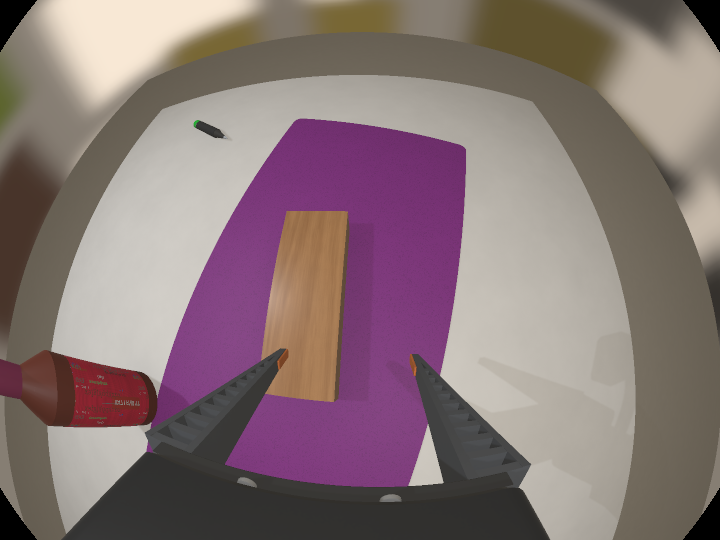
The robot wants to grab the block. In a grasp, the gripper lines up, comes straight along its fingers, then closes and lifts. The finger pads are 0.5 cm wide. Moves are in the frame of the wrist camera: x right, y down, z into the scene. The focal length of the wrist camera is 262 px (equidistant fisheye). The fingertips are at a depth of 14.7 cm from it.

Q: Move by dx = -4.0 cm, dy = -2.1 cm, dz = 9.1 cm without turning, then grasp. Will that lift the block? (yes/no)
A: yes

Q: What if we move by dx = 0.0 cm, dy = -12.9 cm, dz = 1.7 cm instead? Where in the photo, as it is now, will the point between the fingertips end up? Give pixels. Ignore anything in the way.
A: (349, 153)

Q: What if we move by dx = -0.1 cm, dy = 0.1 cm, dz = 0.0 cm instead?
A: (346, 358)

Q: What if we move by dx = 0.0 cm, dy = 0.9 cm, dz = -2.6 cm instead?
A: (346, 390)

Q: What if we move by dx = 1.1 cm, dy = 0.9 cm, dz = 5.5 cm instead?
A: (364, 345)

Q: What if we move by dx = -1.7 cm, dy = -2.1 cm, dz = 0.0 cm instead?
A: (319, 321)

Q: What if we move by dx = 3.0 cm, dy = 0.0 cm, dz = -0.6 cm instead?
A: (400, 359)

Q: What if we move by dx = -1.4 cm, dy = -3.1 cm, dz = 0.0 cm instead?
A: (322, 304)

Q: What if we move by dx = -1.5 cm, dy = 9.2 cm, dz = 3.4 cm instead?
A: (333, 443)
